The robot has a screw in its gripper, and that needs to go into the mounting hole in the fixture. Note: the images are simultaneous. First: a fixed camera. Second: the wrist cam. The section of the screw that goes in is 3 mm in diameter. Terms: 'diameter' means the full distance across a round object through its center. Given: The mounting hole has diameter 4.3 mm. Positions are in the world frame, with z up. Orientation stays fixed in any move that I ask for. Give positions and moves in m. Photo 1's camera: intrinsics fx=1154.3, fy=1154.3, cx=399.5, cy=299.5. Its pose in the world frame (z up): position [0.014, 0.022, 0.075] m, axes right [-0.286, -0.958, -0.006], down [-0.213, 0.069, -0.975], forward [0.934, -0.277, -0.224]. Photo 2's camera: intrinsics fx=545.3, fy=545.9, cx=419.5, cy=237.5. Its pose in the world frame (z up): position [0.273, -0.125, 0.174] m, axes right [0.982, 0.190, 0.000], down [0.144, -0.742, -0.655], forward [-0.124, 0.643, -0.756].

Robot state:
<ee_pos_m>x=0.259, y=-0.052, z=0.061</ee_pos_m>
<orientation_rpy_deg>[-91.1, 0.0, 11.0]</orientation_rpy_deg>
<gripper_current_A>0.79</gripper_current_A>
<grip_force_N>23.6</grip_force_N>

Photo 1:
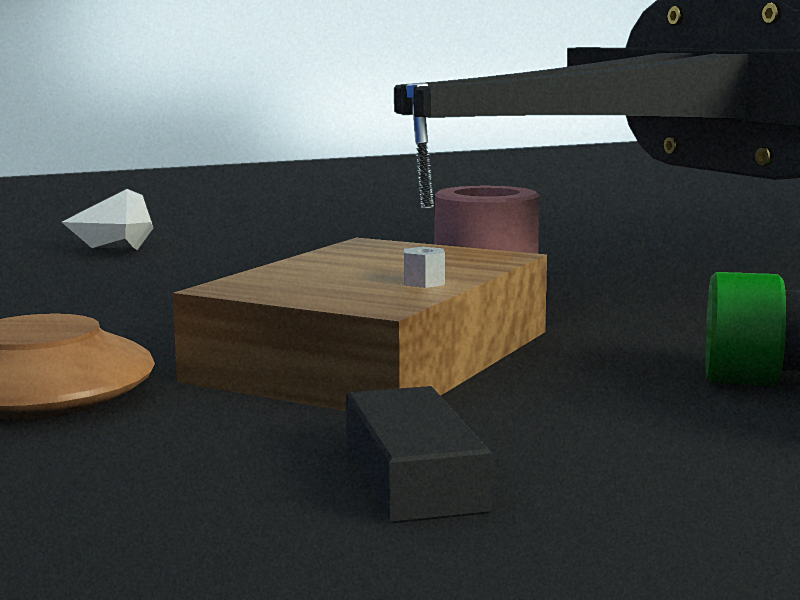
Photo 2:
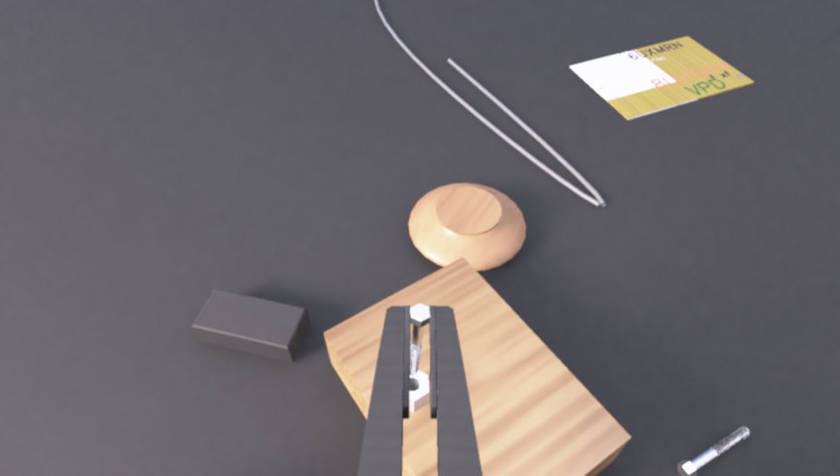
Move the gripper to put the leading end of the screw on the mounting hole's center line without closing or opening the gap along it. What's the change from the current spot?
x=0.000, y=0.001, z=0.000
